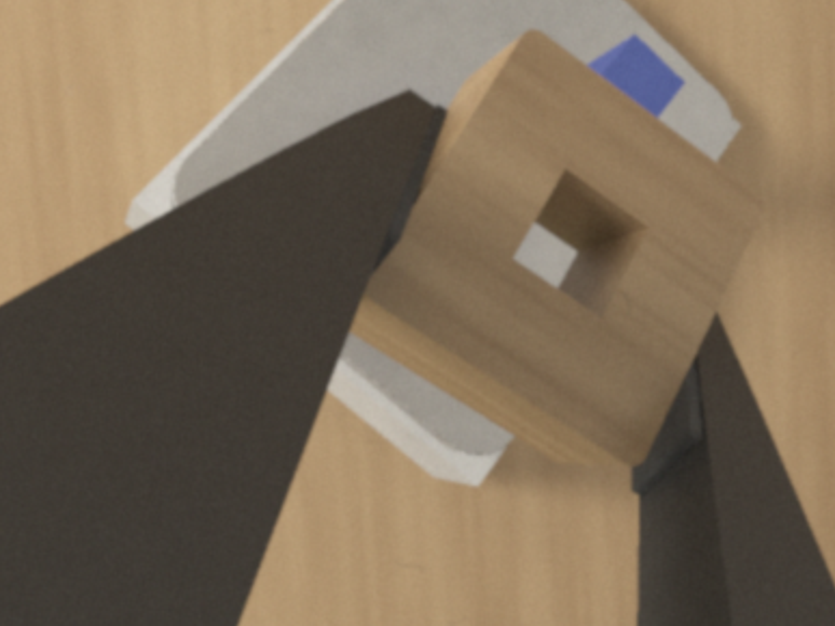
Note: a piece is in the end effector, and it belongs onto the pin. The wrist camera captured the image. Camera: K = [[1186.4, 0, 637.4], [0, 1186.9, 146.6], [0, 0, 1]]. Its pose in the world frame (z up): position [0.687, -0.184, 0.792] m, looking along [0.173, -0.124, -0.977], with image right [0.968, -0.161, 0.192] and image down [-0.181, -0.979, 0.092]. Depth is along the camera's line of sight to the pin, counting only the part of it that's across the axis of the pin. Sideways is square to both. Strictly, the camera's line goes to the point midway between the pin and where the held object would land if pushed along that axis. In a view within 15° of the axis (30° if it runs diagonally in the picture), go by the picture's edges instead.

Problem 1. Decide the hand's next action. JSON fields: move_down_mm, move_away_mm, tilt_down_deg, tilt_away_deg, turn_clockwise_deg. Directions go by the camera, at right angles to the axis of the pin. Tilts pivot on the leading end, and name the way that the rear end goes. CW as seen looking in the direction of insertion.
{"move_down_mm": -14.7, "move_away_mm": 35.5, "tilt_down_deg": 1, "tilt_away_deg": -2, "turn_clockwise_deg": 8}
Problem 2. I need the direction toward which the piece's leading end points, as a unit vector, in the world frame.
[-0.33, -0.24, -0.91]
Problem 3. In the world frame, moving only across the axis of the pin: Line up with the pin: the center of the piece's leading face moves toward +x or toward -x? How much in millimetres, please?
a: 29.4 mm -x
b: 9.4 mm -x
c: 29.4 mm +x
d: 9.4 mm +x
c
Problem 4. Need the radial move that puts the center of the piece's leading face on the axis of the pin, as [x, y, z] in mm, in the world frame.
[29.4, 20.1, -14.3]
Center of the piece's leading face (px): (517, 265)
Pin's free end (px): (640, 82)
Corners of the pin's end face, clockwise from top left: (635, 33), (685, 82), (646, 132), (594, 83)
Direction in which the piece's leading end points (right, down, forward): [-0.45, 0.21, 0.87]
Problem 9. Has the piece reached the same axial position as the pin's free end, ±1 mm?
No
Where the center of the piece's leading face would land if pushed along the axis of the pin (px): (465, 280)
